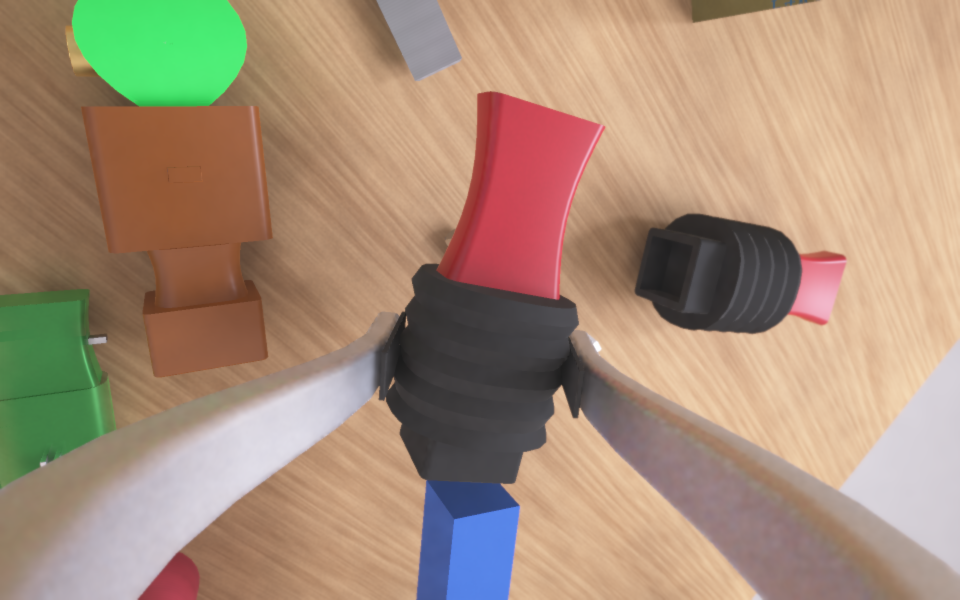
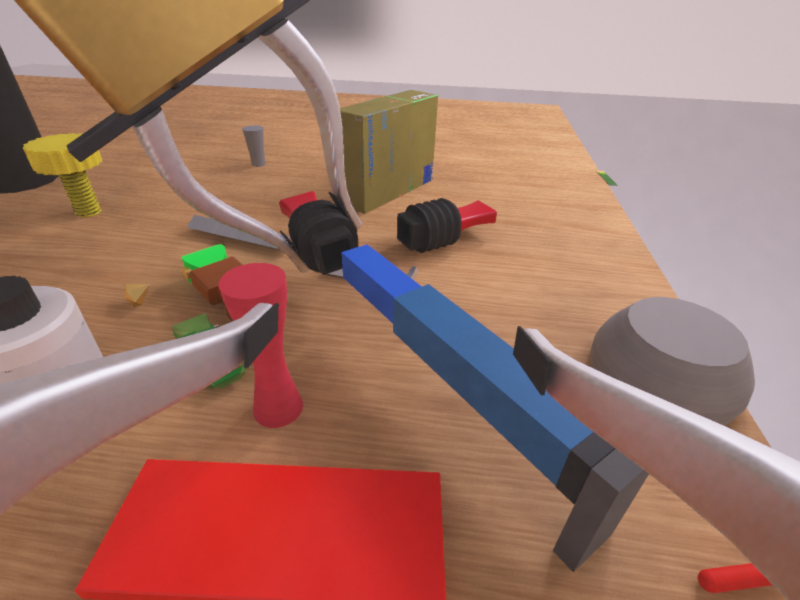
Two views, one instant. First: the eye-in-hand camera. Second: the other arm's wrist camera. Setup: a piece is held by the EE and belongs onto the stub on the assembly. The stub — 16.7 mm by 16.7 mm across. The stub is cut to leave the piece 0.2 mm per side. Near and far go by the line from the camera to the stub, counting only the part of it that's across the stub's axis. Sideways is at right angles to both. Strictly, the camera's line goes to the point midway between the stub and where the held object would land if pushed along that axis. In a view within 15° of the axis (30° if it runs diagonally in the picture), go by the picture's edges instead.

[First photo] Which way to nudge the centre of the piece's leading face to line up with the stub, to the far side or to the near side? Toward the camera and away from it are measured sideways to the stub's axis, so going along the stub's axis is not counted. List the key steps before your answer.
The first photo: leading end at [455, 457], stub at [472, 492]
The second photo: leading end at [336, 254], stub at [355, 261]
Let g be the gap along the axis, d the offset away from the first photo's camera, and s the offset to the right in the first photo
s ≈ -4.8 mm
In the first photo it looks 7.1 mm out along the axis: 0.85 g + 0.53 d + 0.01 s = 7.1
In the second photo it looks 10.5 mm out along the axis: 0.67 g - 0.73 d - 0.15 s = 10.5
Solving: g = 10.7 mm, d = -3.6 mm
Answer: far side
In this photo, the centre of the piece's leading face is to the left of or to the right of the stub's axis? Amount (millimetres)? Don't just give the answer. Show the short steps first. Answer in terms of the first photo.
Leading end at [455, 457], stub at [472, 492]
Gap along the axis ≈ 10.6 mm
Pushed straight on, it lands at [451, 499]
Its miss has a component of 20.4 px left
Scale that way ≈ 4.28 px/mm
Offset = 20.4 / 4.28 = 4.8 mm
Answer: left, 4.8 mm
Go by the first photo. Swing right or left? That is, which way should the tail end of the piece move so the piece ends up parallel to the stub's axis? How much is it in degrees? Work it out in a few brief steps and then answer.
Leading end at [455, 457]
50 mm back along its center line: [508, 242]
If it were straight, that would be at [476, 239]
The difference has a component of 33.1 px right
At about 4.78 px/mm, that's 33.1 / 4.78 = 6.9 mm
Its tail end leans asin(6.9 / 50) = 8° that way, so its leading end points left
Answer: left, 8°
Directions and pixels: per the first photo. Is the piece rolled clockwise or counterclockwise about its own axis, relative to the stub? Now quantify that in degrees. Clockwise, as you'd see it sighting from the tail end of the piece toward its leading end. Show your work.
Across its leading end, its midline runs from [408, 454] to [498, 460]
Matched to the stub, that would run from [410, 457] to [496, 457]
So it's rolled about 7° clockwise
Answer: clockwise, 7°
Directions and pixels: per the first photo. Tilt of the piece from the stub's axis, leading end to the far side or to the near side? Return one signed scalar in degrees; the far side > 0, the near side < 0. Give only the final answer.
-4
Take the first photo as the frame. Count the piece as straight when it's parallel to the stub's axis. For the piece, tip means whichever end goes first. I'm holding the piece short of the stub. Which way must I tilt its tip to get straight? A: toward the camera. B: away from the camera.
B
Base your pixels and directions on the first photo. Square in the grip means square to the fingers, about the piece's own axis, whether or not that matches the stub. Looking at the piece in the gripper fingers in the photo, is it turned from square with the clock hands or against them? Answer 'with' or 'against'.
against
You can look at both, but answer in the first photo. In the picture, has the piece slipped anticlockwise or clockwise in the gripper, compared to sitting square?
anticlockwise
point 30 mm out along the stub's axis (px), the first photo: [484, 373]
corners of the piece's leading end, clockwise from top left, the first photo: [397, 432], [482, 438], [517, 485], [420, 480]
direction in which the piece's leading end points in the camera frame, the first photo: [-0.24, 0.96, 0.17]
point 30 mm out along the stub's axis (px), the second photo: [329, 239]
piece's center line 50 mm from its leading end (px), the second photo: [310, 218]
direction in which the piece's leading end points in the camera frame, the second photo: [0.44, 0.54, -0.72]
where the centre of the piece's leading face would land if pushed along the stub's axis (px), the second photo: [346, 262]
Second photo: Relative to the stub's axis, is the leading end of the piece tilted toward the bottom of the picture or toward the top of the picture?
down
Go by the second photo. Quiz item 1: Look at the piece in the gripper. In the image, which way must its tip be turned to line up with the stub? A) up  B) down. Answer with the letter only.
A
